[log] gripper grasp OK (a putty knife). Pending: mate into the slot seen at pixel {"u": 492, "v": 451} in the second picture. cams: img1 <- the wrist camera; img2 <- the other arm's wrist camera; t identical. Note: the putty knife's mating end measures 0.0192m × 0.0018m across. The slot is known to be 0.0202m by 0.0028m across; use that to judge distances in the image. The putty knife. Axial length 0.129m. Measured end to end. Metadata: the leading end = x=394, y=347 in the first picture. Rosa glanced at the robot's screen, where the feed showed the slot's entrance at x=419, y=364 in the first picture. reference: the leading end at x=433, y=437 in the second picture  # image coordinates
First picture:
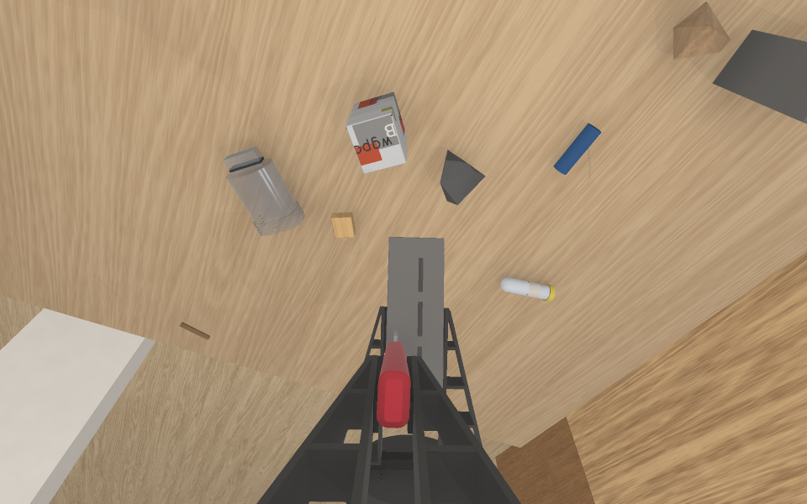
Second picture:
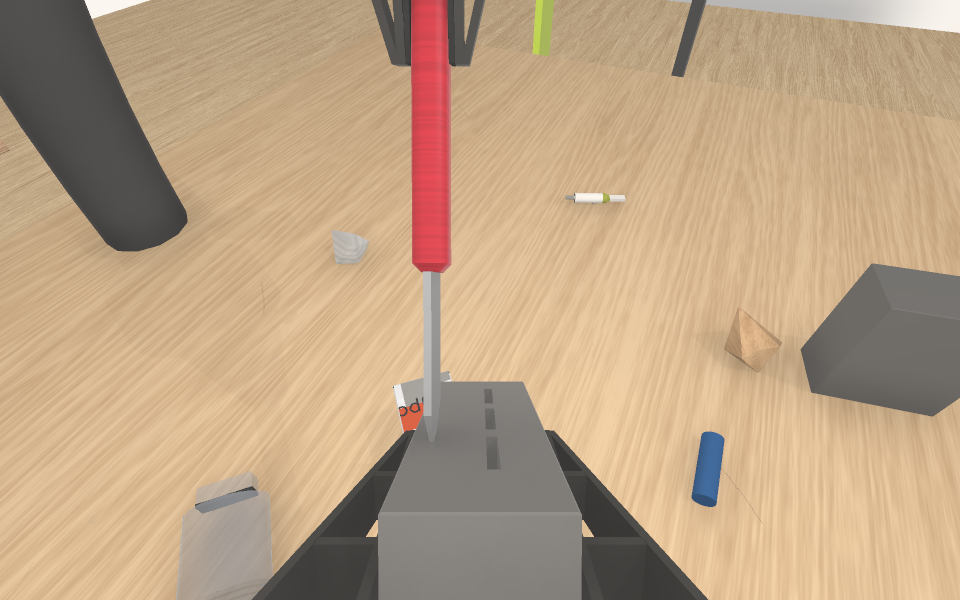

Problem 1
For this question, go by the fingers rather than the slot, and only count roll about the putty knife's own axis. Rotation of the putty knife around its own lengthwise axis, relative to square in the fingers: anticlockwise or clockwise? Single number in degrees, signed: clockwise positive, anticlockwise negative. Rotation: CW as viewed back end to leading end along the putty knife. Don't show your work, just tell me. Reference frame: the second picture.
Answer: 1
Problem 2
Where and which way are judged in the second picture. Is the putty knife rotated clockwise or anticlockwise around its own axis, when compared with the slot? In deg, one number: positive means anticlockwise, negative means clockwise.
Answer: -1
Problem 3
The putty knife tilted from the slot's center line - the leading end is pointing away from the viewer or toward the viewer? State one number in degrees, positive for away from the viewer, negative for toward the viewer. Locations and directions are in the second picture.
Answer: 0
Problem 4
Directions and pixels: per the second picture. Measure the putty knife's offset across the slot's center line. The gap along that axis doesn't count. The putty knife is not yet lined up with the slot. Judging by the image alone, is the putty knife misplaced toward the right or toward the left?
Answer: Toward the left
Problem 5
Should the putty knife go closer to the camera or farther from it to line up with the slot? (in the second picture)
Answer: Closer
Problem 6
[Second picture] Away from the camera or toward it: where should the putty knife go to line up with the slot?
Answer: Toward it
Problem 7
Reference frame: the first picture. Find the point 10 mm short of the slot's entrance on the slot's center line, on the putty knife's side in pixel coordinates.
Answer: x=420, y=367
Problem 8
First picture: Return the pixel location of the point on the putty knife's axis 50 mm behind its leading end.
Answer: x=394, y=359
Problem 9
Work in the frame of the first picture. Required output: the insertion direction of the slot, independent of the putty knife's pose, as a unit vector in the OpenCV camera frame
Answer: [-0.02, 0.14, 0.99]
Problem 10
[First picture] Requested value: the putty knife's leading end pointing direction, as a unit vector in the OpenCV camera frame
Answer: [-0.02, 0.14, 0.99]
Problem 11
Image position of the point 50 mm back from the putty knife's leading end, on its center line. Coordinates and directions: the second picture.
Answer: x=432, y=231
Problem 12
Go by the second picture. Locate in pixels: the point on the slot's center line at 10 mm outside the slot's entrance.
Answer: x=492, y=407
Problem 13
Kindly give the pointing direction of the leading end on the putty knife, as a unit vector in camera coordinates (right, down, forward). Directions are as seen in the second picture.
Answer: [0.00, 1.00, 0.04]
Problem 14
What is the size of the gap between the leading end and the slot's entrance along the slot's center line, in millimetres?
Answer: 0.2 mm
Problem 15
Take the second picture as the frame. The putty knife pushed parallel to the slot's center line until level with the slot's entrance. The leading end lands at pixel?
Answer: x=433, y=437
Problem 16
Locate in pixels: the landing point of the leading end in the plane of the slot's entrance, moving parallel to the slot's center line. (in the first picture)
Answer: x=394, y=347
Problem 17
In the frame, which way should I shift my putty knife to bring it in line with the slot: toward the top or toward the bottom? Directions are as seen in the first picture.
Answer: bottom
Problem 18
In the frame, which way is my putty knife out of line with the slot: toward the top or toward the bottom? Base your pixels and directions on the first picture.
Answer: top
